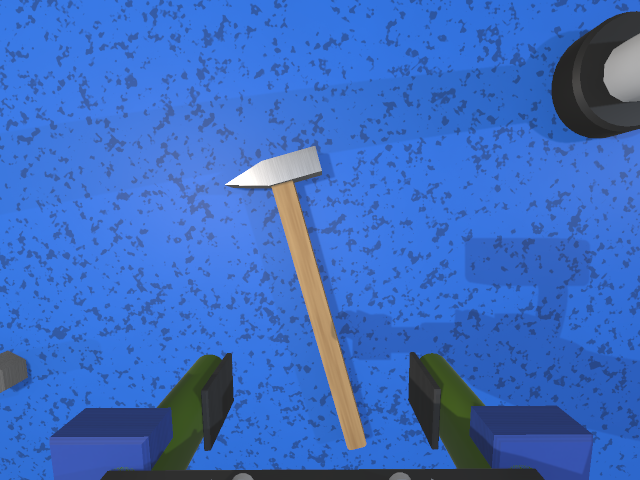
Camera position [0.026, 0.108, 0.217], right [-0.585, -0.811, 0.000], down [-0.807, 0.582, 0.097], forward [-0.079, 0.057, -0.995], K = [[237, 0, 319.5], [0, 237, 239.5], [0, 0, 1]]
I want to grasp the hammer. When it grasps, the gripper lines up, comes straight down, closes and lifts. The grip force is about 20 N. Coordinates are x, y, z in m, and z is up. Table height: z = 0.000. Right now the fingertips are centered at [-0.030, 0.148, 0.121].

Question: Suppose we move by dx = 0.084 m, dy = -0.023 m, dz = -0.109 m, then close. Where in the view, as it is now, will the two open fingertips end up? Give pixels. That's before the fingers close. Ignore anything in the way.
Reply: [240, 202] and [329, 202]

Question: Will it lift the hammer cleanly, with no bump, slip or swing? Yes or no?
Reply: Yes
